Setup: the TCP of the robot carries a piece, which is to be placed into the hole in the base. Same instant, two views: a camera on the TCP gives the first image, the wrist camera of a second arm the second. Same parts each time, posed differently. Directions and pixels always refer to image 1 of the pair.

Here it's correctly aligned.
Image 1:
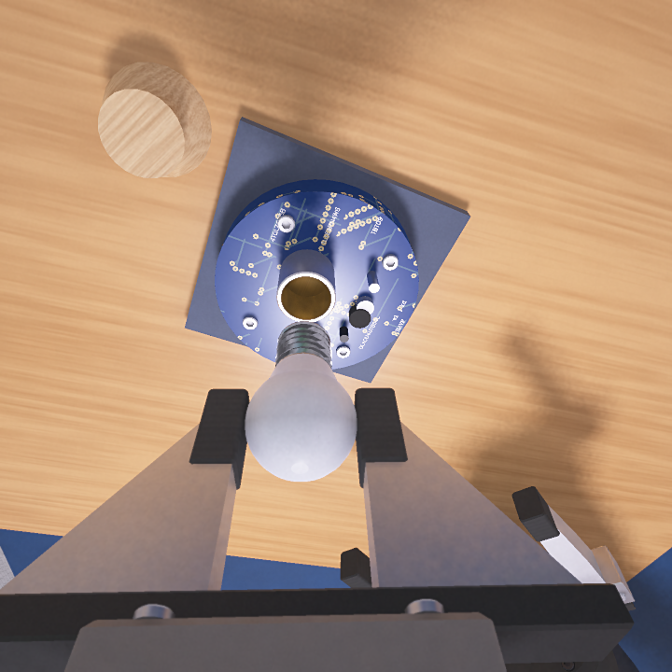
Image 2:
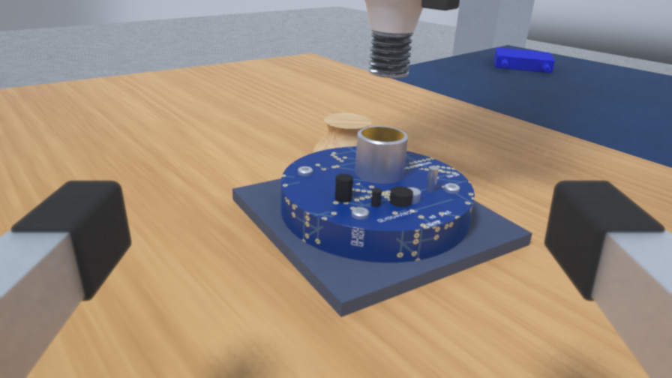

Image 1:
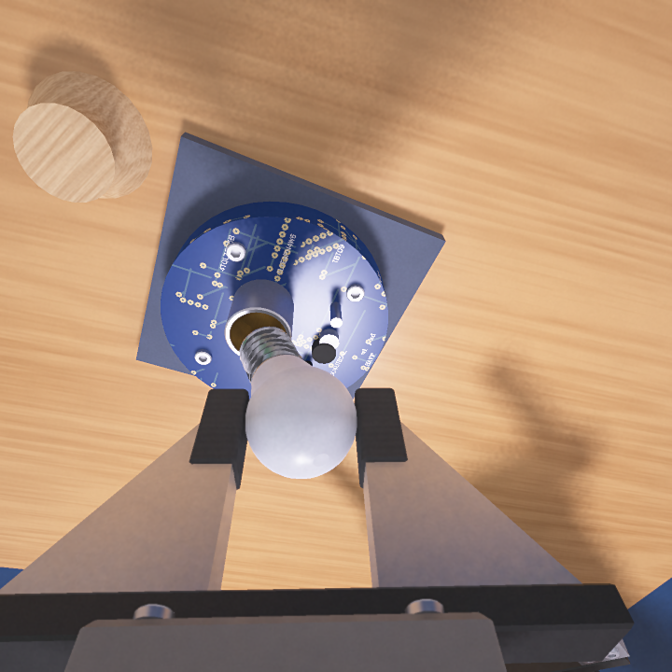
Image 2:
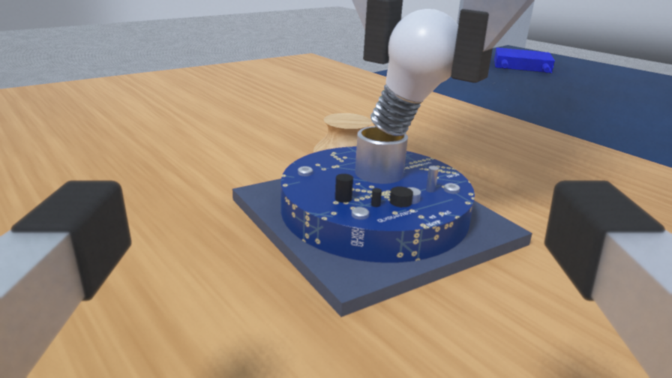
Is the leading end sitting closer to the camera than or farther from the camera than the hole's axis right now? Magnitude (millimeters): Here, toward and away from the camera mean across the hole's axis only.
0.3 mm farther
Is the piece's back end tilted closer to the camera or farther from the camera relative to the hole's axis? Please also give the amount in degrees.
7° closer
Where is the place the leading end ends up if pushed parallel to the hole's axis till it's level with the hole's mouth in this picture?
[266, 339]
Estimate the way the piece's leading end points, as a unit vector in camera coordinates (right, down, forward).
[-0.37, -0.52, 0.77]

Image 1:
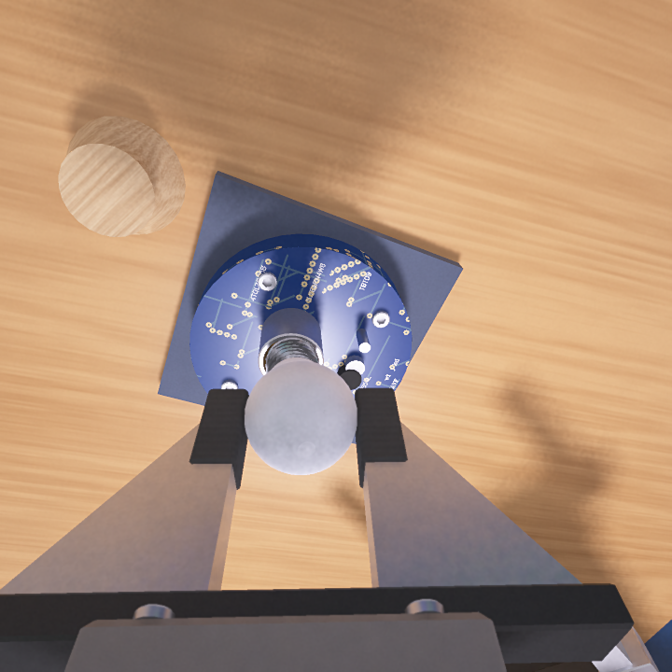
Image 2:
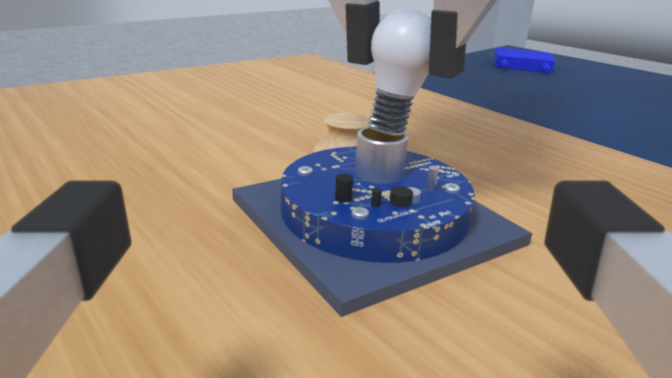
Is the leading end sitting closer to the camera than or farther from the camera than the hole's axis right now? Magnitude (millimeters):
1.5 mm closer
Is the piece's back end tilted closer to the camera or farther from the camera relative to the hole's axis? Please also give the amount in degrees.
9° closer
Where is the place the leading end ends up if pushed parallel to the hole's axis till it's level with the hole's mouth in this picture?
[291, 357]
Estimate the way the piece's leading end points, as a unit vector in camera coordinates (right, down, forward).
[-0.15, -0.37, 0.92]

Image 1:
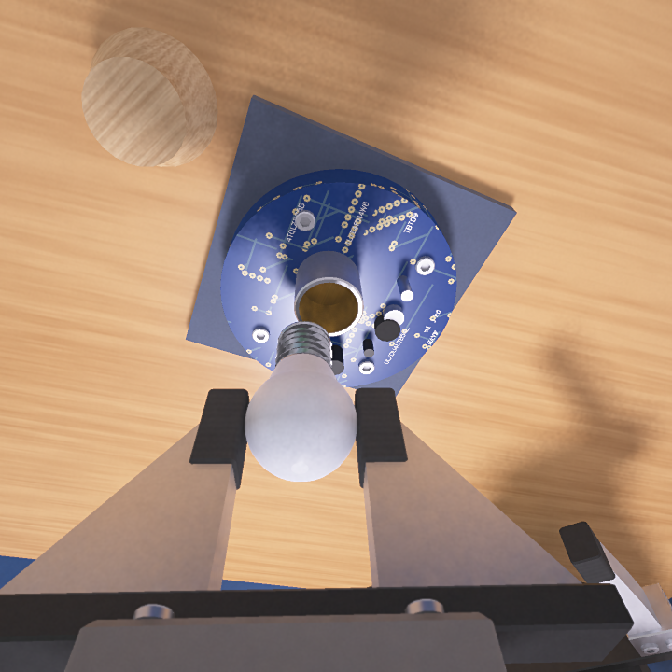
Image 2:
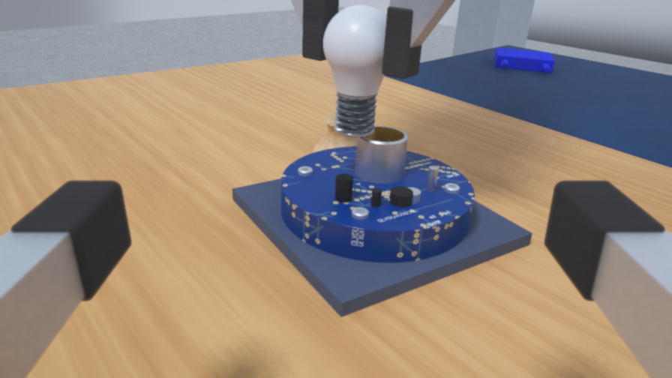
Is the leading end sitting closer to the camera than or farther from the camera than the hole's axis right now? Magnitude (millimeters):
8.7 mm farther
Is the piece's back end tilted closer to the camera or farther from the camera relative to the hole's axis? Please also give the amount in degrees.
0°
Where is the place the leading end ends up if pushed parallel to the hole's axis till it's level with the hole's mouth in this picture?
[304, 337]
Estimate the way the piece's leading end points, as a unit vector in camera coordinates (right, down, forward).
[-0.02, -0.60, 0.80]

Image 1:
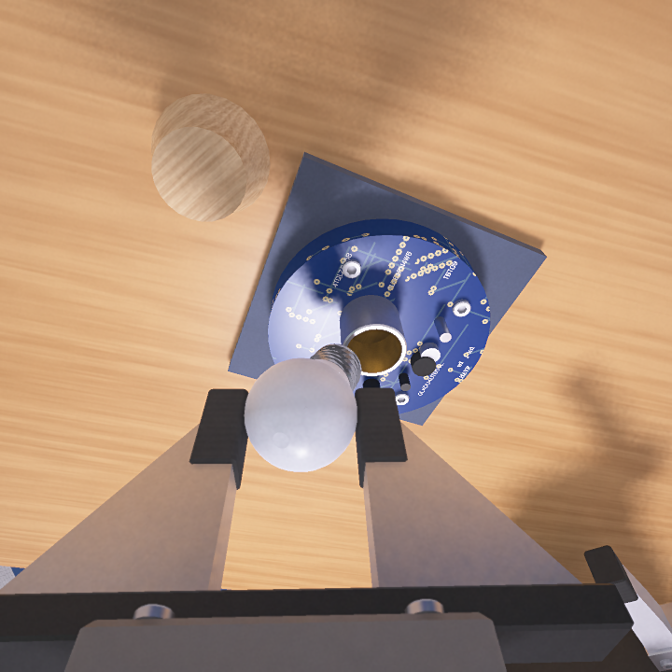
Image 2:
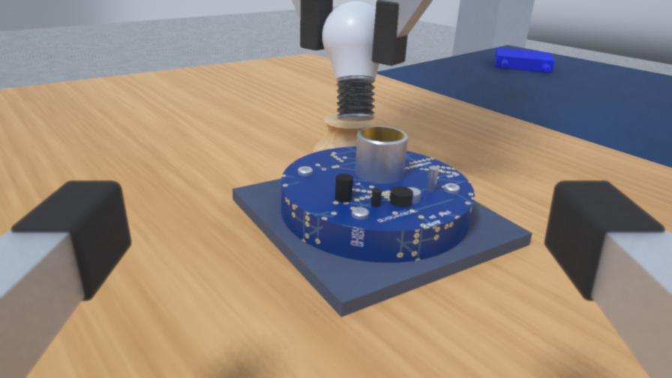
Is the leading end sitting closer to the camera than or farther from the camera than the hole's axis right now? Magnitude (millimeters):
1.0 mm farther
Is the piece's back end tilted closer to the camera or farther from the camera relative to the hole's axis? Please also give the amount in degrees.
21° closer
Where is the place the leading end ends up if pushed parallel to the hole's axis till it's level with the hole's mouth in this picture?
[336, 358]
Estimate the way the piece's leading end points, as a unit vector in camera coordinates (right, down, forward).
[0.27, -0.29, 0.92]

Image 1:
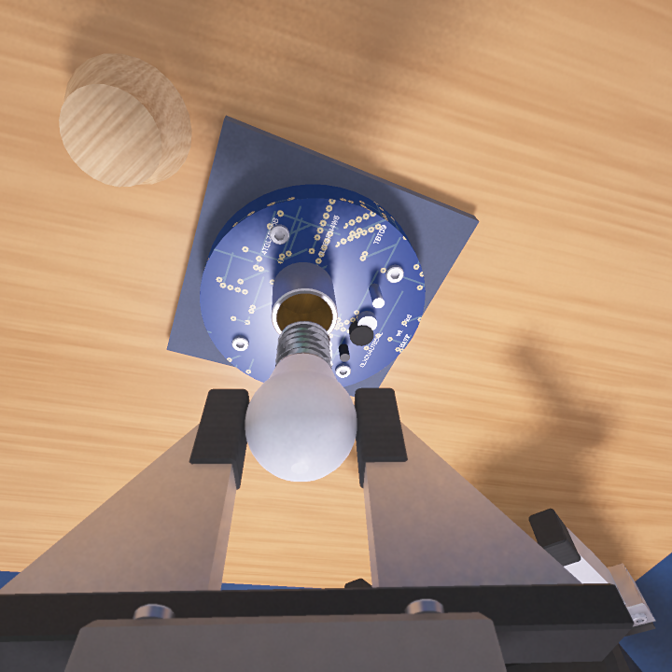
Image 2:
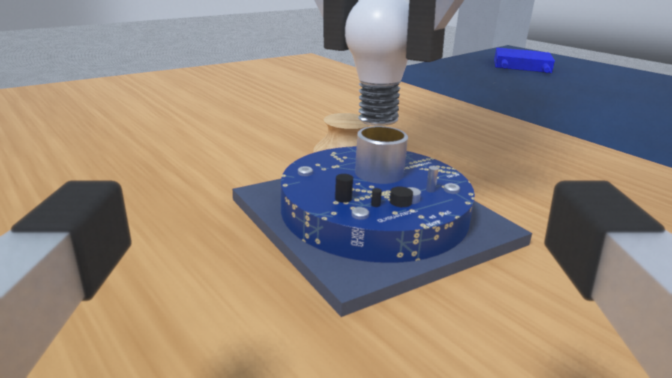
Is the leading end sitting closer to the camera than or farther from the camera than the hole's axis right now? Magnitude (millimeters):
3.4 mm farther
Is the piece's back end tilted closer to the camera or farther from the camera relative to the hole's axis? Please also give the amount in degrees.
0°
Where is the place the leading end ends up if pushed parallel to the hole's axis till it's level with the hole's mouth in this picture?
[304, 328]
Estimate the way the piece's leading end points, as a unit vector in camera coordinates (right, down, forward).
[-0.02, -0.60, 0.80]
